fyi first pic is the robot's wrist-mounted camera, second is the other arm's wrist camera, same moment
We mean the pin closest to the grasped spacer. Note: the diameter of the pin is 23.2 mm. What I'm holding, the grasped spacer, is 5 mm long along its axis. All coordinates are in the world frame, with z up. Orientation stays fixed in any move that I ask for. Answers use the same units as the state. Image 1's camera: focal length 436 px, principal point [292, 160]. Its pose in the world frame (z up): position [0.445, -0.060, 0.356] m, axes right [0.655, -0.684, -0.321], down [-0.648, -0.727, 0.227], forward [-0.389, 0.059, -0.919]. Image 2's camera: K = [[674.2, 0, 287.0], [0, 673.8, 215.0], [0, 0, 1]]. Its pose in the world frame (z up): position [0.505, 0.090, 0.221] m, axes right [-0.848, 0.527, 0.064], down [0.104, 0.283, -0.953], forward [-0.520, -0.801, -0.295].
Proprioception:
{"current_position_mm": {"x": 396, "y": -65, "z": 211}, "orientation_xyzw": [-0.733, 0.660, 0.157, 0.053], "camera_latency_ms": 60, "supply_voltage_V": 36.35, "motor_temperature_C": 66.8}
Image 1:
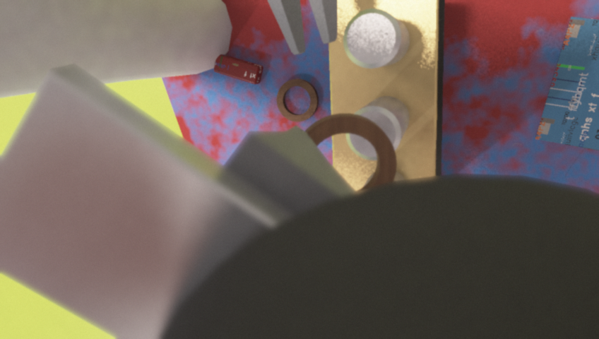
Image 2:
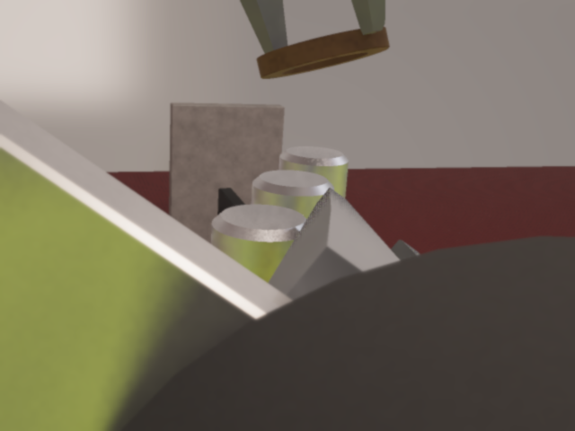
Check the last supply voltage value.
36.35 V
